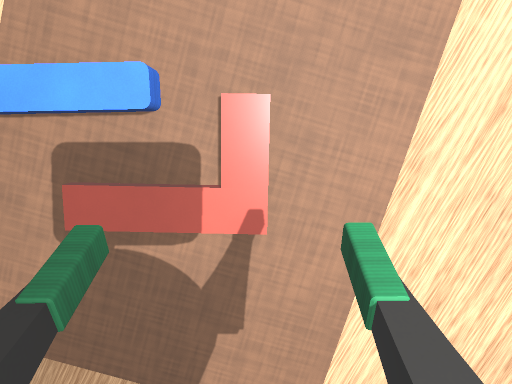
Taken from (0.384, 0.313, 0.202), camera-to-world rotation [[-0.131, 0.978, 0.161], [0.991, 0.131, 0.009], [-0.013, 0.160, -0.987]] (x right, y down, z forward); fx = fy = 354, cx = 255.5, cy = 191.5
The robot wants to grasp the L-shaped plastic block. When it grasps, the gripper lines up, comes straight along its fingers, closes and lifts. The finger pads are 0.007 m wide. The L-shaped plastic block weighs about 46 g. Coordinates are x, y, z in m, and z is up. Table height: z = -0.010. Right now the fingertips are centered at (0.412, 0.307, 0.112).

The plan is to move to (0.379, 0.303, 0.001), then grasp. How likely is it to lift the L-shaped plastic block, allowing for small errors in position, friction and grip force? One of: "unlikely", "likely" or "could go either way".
could go either way
